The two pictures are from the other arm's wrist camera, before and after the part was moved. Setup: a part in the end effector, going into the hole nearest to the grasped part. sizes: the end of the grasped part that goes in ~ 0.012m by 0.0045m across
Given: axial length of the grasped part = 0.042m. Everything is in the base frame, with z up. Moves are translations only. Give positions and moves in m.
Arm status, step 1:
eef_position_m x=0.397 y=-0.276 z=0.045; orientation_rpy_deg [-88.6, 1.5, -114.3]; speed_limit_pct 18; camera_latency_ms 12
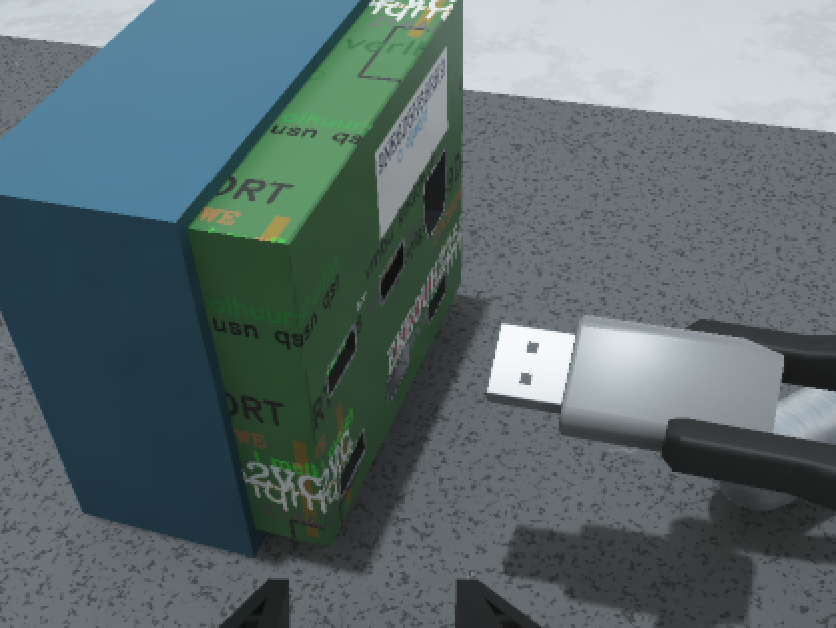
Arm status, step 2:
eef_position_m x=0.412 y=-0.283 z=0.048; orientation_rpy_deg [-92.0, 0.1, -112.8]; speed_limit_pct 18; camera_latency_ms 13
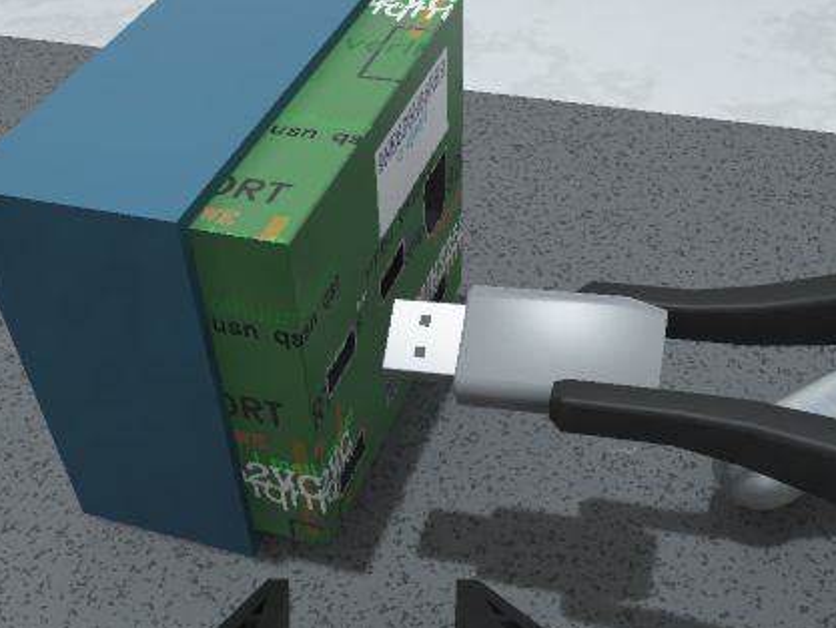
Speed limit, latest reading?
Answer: 18%
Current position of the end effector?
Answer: x=0.412 y=-0.283 z=0.048
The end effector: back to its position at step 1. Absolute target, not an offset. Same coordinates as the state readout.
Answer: x=0.397 y=-0.276 z=0.045
